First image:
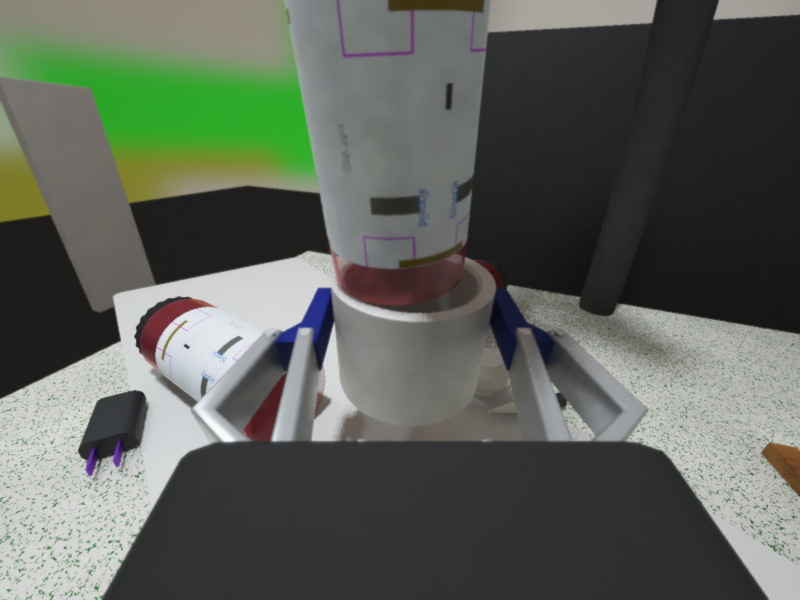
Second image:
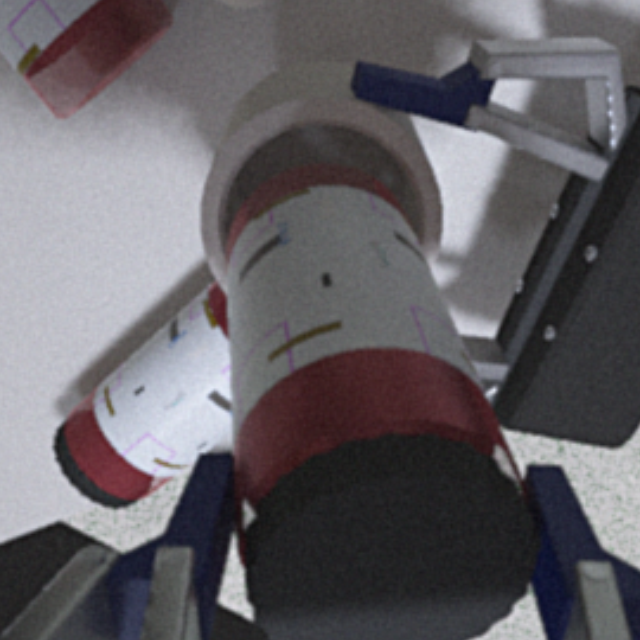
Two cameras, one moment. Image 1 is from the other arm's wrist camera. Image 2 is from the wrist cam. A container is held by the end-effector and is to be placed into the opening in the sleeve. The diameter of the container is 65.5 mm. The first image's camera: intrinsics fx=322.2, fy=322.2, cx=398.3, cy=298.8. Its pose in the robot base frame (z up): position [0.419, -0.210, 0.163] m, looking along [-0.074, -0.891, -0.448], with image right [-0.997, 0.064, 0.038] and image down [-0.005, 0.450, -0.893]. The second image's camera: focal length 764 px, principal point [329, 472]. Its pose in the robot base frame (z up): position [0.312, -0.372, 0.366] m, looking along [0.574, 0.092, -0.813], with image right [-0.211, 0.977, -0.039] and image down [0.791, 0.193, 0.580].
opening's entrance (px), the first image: [412, 276]
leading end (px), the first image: [399, 269]
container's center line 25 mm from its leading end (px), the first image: [397, 224]
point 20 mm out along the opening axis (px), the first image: [414, 239]
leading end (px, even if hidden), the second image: [319, 254]
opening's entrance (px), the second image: [321, 230]
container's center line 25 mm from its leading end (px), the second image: [327, 289]
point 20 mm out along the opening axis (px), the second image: [322, 251]
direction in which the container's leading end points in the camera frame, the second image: [-0.11, -0.67, 0.73]
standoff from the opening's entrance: 4 mm
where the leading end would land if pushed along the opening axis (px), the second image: [319, 250]
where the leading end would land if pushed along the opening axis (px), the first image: [399, 276]
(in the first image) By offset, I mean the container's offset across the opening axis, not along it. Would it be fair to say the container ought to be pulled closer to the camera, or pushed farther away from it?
pushed
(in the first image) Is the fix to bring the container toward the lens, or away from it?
Away from the lens, 1 mm.
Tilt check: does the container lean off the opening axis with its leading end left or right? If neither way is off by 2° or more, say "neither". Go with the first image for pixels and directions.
right
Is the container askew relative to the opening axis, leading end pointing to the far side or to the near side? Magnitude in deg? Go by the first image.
7° to the far side
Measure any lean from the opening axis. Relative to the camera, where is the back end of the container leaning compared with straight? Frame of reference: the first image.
Toward the camera
